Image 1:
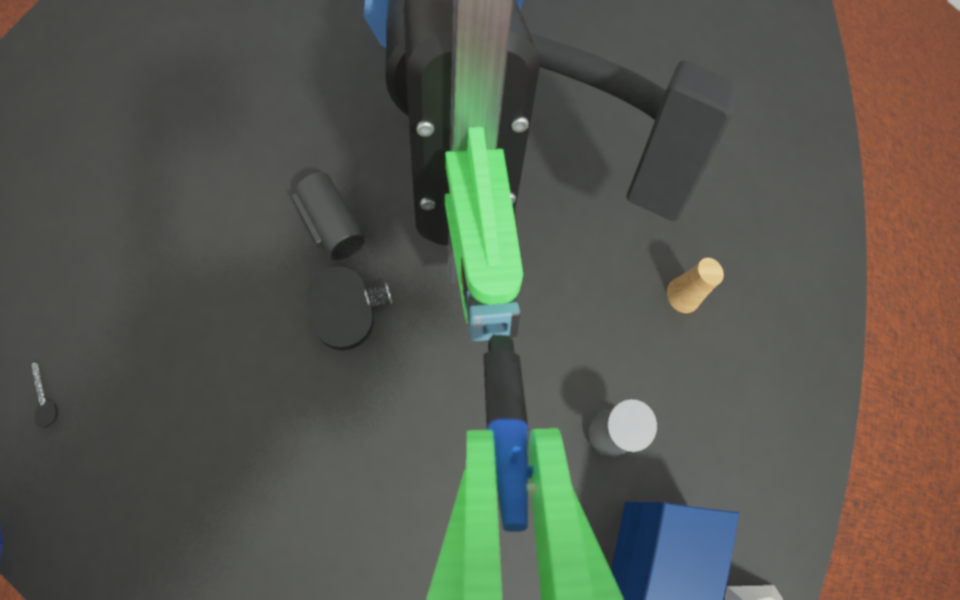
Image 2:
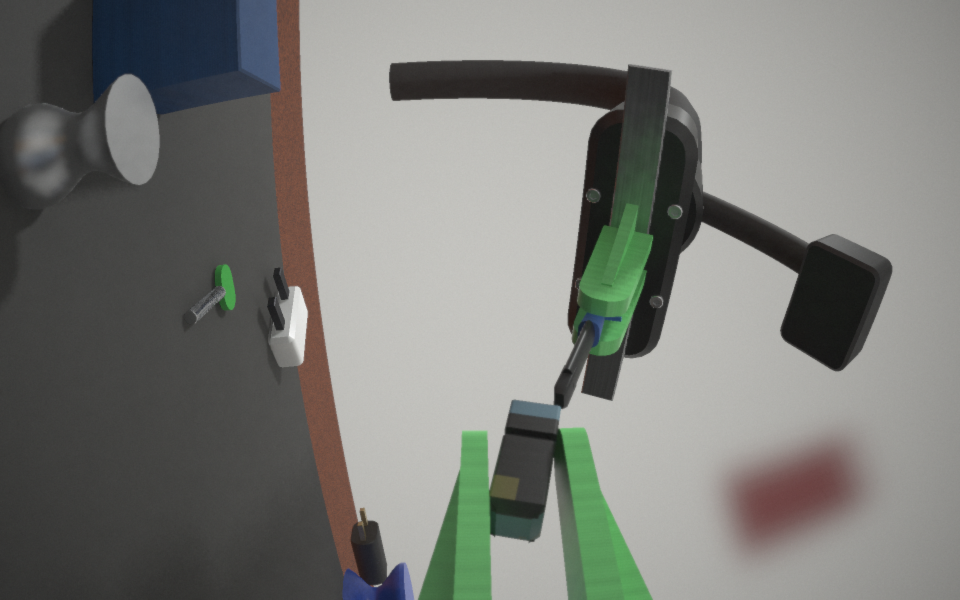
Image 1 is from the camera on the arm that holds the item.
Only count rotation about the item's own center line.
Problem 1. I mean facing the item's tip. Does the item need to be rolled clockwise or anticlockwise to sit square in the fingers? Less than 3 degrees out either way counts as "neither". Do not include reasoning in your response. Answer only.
clockwise
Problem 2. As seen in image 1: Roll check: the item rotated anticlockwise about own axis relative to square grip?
no
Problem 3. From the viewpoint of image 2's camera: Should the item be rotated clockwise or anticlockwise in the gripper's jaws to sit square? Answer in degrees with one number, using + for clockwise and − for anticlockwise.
6.0
